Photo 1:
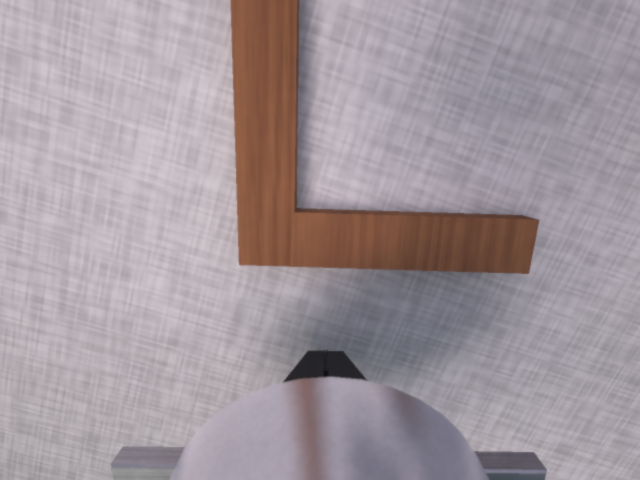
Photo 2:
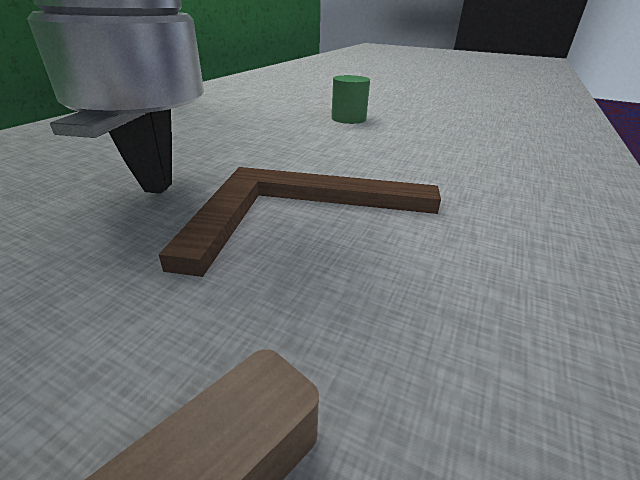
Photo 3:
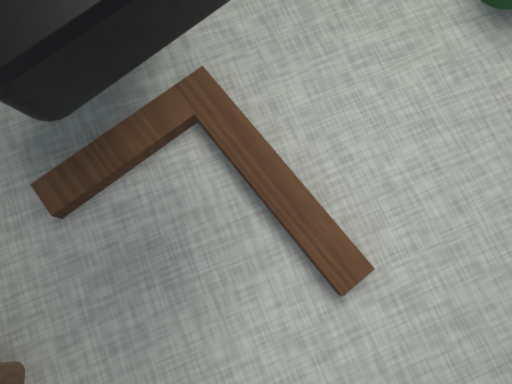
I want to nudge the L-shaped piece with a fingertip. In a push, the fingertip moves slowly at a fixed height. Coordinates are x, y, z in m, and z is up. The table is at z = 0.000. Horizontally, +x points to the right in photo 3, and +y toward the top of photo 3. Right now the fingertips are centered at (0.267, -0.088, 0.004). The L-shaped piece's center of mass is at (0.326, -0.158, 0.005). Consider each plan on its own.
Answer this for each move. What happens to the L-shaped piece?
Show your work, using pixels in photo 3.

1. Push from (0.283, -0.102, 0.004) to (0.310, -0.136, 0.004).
Center of mass: (209, 166)
Path: (135, 72) to (180, 128)
The line of the push goes through the center of mass.
That leaves almost no lever to turn it.
Answer: It slides along with almost no turn.

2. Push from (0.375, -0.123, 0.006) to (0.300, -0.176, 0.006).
Center of mass: (209, 166)
Path: (299, 104) to (157, 198)
The line of the push goes through the center of mass.
That leaves almost no lever to turn it.
Answer: It slides along with almost no turn.

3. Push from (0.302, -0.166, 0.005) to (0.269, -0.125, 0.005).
Center of mass: (209, 166)
Path: (161, 180) to (107, 109)
Looking along the push, its line passes 0.024 m left of the center of mass.
Pushing on the left turns it clockwise.
Answer: It slides, and turns clockwise by about 10° (seen from above).

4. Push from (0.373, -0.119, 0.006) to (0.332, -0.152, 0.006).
Center of mass: (209, 166)
Path: (296, 99) to (220, 154)
Looking along the push, its line passes 0.001 m right of the center of mass.
That leaves almost no lever to turn it.
Answer: It slides along with almost no turn.

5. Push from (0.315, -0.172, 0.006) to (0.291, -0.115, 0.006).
Center of mass: (209, 166)
Path: (186, 191) to (147, 91)
Looking along the push, its line passes 0.016 m left of the center of mass.
Pushing on the left turns it clockwise.
Answer: It slides, and turns clockwise by about 5° (seen from above).

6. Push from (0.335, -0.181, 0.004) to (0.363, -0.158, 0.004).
Center of mass: (209, 166)
Path: (224, 209) to (278, 167)
Looking along the push, its line passes 0.023 m right of the center of mass.
Pushing on the right turns it counterclockwise.
Answer: It slides, and turns counterclockwise by about 15° (seen from above).
